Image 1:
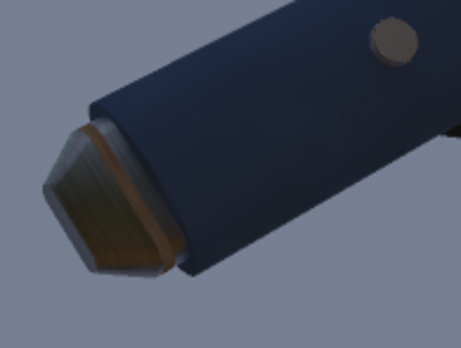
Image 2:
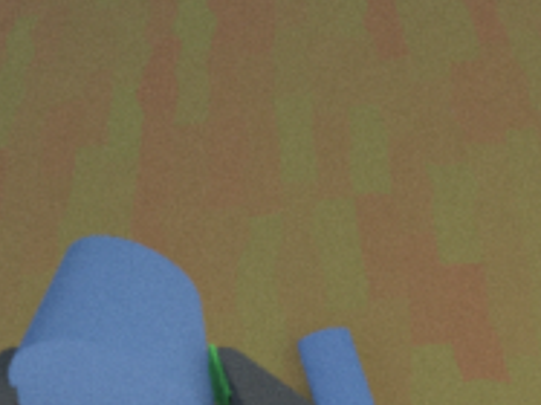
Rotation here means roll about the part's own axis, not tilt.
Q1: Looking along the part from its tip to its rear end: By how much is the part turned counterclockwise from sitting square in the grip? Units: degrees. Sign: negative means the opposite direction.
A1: 26
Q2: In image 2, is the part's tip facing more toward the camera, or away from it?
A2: away
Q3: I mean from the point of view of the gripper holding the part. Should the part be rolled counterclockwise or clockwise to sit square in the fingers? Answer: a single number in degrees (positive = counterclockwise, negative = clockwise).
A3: 26
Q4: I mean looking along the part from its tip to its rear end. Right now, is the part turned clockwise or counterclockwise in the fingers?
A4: counterclockwise
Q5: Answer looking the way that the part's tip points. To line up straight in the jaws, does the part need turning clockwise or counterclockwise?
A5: counterclockwise
